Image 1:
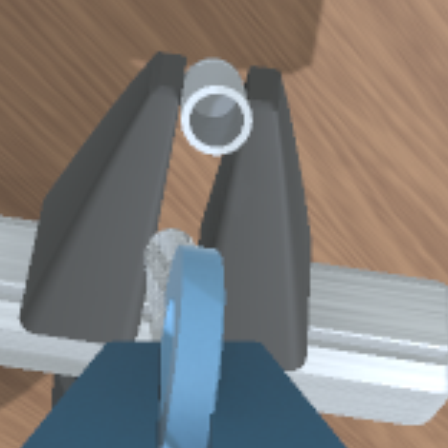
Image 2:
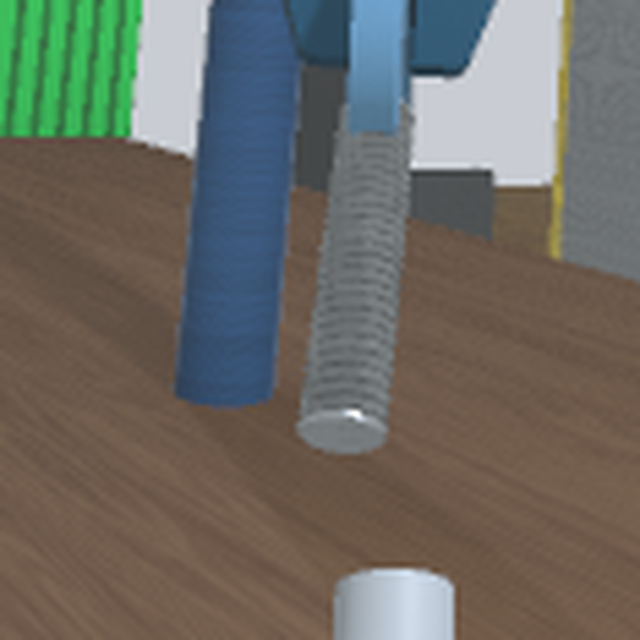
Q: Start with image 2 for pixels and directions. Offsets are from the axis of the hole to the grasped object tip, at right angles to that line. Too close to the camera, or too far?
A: Too close.
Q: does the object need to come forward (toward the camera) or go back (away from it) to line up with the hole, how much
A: back, 19.8 mm
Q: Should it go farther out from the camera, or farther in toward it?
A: Farther out from the camera, 19.8 mm.
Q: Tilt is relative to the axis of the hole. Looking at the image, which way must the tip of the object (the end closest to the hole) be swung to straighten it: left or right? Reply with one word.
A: right
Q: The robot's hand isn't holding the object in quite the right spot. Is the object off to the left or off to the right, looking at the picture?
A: It's off to the left.
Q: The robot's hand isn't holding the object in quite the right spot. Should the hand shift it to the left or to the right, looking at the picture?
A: It should shift it to the right.
